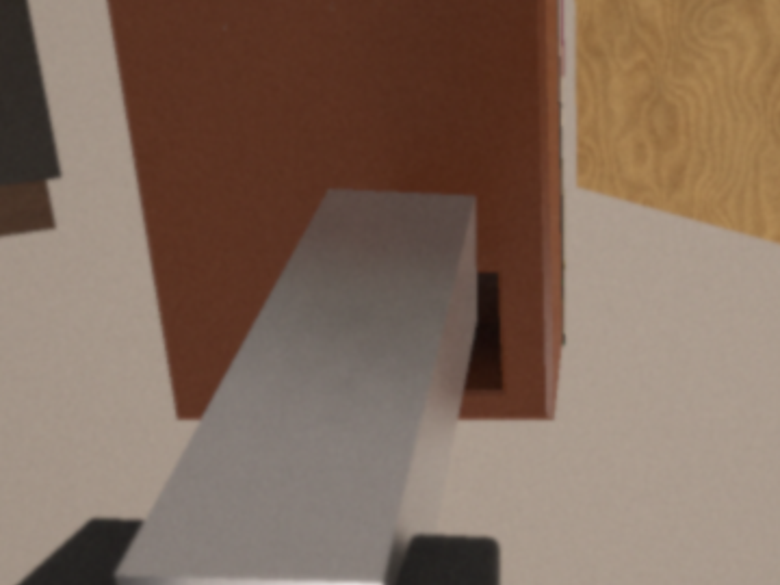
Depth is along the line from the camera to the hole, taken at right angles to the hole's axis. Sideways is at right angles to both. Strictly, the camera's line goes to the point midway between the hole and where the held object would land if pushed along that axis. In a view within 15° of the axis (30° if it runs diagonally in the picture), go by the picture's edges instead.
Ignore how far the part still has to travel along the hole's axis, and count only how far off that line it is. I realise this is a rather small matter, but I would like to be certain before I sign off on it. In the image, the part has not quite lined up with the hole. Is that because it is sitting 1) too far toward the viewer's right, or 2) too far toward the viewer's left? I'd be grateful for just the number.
2

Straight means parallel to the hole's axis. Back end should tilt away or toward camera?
toward

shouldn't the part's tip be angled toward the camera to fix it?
no

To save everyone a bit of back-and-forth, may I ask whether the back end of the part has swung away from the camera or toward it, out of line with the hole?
Away

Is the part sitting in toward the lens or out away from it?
in

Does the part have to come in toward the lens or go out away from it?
out

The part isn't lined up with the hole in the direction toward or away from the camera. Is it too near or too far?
Too near

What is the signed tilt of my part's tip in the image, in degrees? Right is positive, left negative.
-6.7°

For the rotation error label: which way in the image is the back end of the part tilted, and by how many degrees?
Right, 6.7°

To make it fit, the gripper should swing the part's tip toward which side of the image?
Right

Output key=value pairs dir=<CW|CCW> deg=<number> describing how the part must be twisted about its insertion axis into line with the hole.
dir=CCW deg=3.4
